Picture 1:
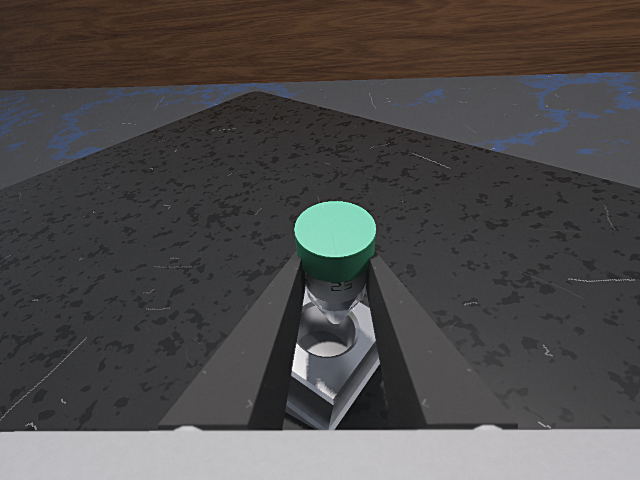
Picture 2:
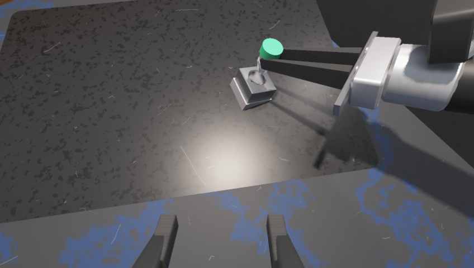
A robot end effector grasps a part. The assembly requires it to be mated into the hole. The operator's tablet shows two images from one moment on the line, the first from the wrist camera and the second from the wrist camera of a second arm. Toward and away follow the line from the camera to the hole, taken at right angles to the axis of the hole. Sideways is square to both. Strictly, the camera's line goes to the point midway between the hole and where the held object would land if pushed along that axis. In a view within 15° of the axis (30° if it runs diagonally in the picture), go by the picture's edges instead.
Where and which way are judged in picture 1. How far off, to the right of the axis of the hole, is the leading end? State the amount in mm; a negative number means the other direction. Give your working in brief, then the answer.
Leading end at (336, 318), hole at (325, 327)
Gap along the axis ≈ 6.9 mm
Pushed straight in, it lands at (334, 327)
Its miss has a component of 8.5 px to the right
Scale that way ≈ 2.37 px/mm
Offset = 8.5 / 2.37 = 3.6 mm
Answer: 3.6
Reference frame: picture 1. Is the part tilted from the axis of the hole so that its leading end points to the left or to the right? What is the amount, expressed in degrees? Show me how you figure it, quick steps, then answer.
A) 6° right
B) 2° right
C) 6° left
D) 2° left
Leading end at (336, 318)
50 mm back along its center line: (335, 230)
If it were straight, that would be at (351, 231)
The difference has a component of 16.4 px to the left
At about 3.0 px/mm, that's 16.4 / 3.0 = 5.5 mm
Its tail end leans asin(5.5 / 50) = 6° that way, so its leading end points to the right
Answer: A
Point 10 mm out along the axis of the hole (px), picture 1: (327, 313)
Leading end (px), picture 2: (260, 72)
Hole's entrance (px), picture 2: (257, 77)
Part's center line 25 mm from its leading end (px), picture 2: (265, 61)
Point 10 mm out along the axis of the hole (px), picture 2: (259, 72)
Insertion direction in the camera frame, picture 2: [-0.28, 0.46, 0.84]
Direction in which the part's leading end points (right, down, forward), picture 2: [-0.21, 0.39, 0.89]
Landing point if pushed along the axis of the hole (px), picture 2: (258, 76)
